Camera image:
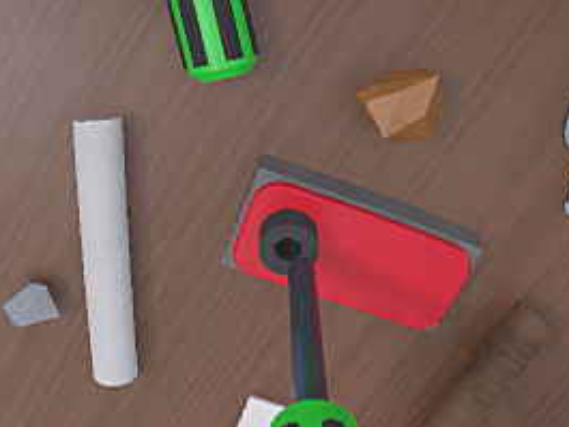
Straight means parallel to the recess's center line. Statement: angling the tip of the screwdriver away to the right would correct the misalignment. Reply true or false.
true
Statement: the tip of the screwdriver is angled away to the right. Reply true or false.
false
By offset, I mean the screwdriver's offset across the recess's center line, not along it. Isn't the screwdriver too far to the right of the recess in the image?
Yes
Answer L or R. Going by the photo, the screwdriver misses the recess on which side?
R
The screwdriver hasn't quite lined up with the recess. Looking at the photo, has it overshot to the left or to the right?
It has overshot to the right.
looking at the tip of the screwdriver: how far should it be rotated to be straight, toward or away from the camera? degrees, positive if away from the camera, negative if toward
-2°
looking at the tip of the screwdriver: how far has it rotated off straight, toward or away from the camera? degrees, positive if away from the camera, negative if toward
+2°
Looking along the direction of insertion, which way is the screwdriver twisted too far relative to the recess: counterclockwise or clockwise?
counterclockwise
